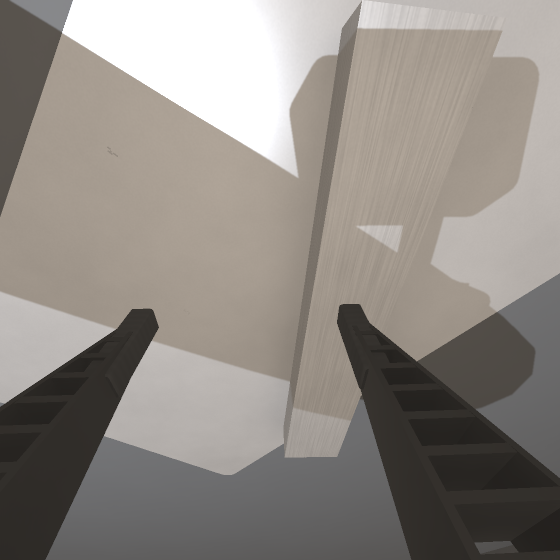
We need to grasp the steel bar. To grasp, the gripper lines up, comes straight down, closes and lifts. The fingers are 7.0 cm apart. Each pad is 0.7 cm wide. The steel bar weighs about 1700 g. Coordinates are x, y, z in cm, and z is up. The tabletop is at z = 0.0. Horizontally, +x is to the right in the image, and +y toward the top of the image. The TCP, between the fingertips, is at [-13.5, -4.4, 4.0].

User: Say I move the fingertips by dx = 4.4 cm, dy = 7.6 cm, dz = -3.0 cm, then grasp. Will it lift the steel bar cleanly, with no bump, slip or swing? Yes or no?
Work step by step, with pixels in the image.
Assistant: Open fingertips: [266, 81] and [471, 81]
Their height above the table: 1.0 cm
Way in: clear.
The fingers overlap it by 1.2 cm from their tips.
Width at the pads: 4.0 cm
Once gripped, the pads press on it head-on.
Weight: about 1700 g
Center of mass: [338, 327], 10.9 cm horizontally from the middle of where it's gripped
That's more twist than the pads can resist.
Answer: No

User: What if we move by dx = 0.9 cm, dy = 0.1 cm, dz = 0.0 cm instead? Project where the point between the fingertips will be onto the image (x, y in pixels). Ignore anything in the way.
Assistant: [272, 314]

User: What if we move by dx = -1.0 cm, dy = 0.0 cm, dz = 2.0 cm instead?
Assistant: [211, 357]

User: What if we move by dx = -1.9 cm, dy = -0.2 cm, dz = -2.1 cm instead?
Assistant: [211, 290]

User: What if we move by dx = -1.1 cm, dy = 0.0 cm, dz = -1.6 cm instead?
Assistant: [226, 294]
